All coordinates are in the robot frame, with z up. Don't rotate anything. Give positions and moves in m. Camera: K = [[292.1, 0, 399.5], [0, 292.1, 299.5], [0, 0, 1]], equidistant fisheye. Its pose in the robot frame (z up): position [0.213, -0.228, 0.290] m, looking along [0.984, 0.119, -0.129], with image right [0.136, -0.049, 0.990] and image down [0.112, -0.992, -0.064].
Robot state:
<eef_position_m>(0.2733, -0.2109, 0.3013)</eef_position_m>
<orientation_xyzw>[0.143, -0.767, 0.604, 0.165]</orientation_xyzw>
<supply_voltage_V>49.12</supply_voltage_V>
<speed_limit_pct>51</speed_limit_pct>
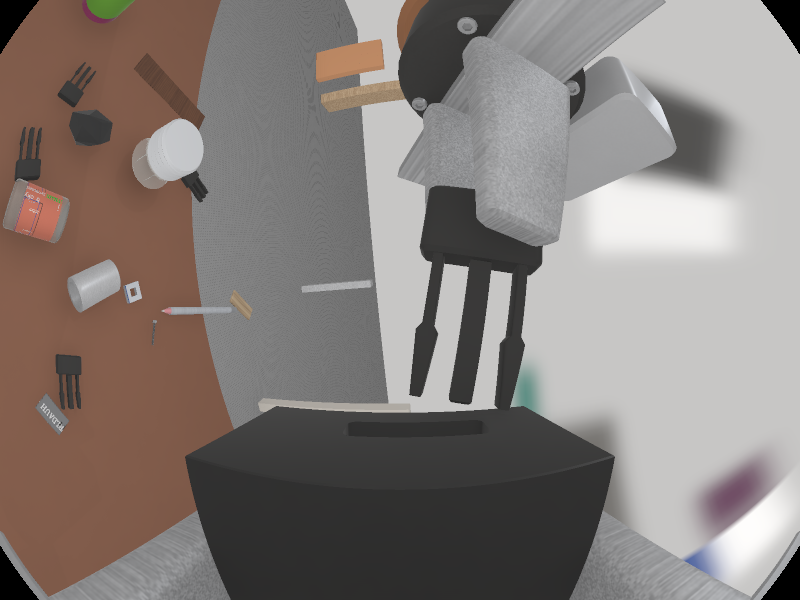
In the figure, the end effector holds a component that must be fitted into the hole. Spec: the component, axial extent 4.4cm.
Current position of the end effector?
(0.2733, -0.2109, 0.3013)
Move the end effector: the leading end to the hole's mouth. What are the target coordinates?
(0.2617, -0.2125, 0.2938)
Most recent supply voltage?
49.12 V
